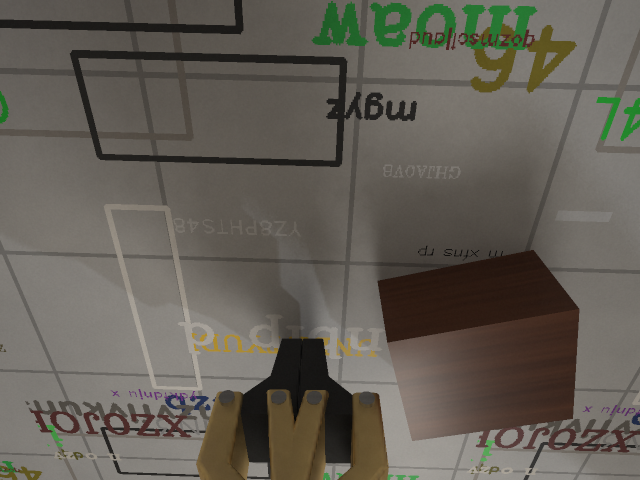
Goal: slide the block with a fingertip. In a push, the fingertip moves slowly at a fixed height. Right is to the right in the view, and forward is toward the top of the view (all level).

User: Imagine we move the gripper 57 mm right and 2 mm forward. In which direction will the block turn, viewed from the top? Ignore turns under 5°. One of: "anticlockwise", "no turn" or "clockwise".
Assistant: anticlockwise

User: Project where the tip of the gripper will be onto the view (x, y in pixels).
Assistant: [463, 362]

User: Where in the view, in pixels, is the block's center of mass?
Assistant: [471, 347]

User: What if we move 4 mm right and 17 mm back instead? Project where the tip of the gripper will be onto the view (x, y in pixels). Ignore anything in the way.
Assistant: [314, 394]

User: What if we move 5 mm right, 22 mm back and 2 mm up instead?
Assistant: [318, 409]
